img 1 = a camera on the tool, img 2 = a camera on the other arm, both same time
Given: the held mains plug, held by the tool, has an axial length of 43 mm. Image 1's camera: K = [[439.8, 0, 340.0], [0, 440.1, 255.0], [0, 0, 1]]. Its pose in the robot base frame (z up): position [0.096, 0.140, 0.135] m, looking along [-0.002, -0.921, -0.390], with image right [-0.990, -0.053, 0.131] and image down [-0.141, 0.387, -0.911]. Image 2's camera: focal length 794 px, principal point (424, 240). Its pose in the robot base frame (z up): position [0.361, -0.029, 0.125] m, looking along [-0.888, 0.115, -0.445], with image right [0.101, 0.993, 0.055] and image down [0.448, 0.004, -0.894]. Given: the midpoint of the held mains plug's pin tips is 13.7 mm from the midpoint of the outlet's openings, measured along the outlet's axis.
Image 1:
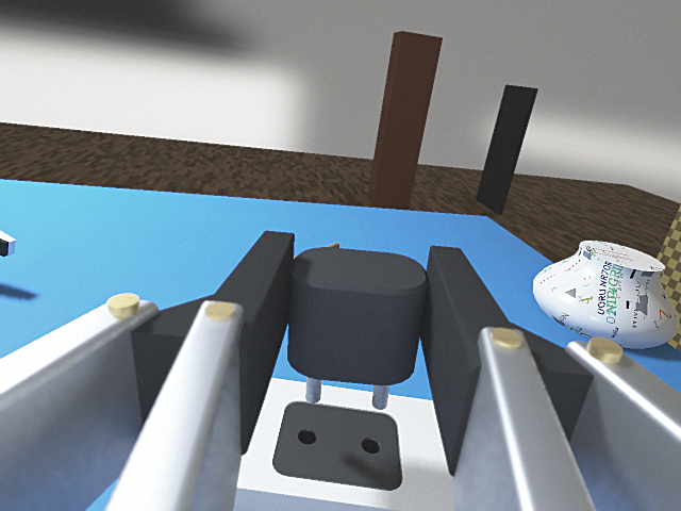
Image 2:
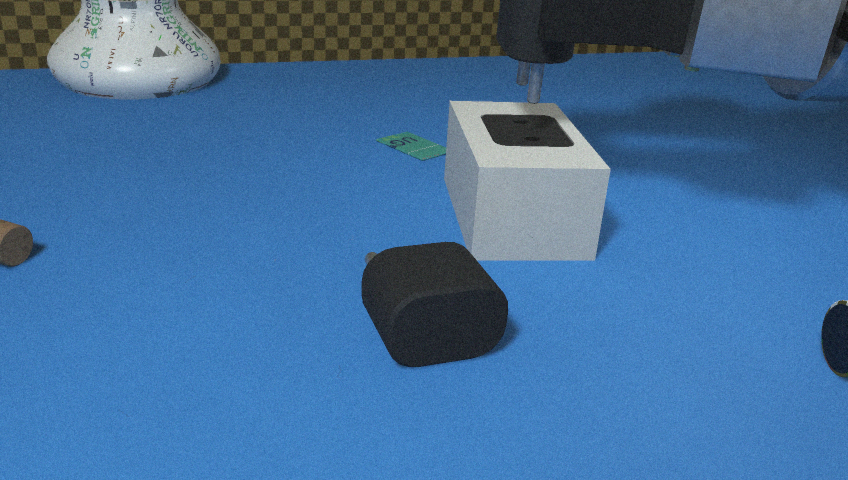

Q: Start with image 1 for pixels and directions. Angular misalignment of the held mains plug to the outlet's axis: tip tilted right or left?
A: right

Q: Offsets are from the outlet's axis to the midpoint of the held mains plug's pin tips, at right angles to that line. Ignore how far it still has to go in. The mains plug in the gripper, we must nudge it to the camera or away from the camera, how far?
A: To the camera, 1 mm.
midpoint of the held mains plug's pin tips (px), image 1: (346, 402)
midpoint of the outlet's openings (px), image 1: (339, 441)
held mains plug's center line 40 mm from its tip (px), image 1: (358, 276)
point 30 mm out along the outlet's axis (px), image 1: (354, 357)
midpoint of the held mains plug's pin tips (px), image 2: (527, 92)
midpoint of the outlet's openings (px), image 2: (525, 129)
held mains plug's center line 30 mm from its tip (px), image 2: (538, 8)
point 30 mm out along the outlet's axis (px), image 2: (535, 47)
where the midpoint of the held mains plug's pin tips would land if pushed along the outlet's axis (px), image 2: (523, 129)
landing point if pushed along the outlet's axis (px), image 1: (339, 438)
